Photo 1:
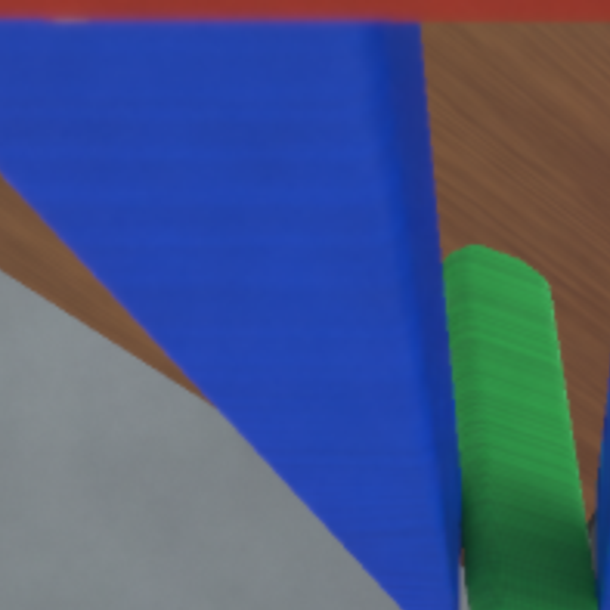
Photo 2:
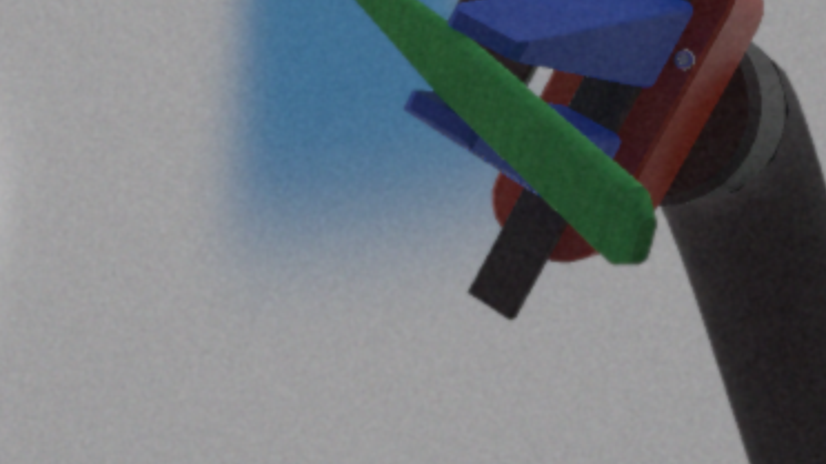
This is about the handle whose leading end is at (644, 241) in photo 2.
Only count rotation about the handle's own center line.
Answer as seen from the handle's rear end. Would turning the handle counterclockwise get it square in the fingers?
Yes
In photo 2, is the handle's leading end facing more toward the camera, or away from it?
Toward
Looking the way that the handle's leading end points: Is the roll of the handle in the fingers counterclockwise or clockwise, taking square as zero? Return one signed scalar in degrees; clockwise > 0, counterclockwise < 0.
24
